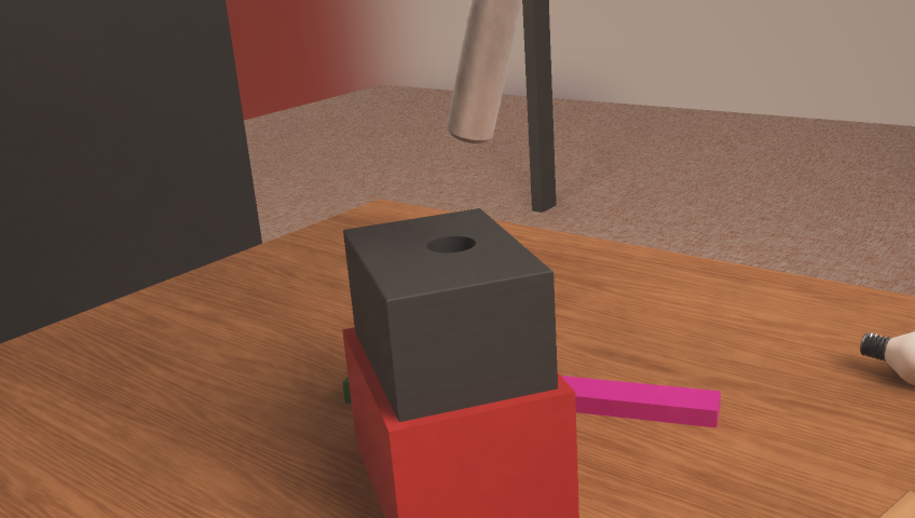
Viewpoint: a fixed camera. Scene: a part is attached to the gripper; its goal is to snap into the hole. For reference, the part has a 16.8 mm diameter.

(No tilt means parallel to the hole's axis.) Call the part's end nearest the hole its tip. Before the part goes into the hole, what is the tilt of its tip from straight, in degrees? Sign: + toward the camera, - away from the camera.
-7°
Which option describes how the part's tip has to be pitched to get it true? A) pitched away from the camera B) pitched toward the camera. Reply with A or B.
B
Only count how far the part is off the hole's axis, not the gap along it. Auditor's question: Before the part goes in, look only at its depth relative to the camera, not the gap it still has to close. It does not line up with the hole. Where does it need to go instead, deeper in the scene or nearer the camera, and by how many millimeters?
Deeper in the scene, 14 mm
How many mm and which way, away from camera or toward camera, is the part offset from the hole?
14 mm toward the camera.
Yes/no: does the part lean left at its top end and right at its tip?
no
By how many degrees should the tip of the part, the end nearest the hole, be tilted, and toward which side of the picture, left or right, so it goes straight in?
14° to the right
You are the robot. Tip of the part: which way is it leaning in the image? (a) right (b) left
b
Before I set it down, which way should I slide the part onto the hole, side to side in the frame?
Left
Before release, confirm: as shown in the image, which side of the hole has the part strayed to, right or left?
Right
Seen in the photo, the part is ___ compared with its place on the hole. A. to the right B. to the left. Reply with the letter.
A
